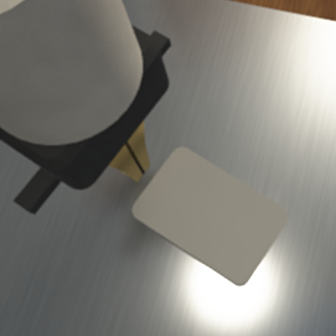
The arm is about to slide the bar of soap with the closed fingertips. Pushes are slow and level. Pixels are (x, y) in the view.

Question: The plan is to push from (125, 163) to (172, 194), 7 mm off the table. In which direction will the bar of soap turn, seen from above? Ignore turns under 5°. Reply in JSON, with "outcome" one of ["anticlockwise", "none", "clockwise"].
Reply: {"outcome": "none"}
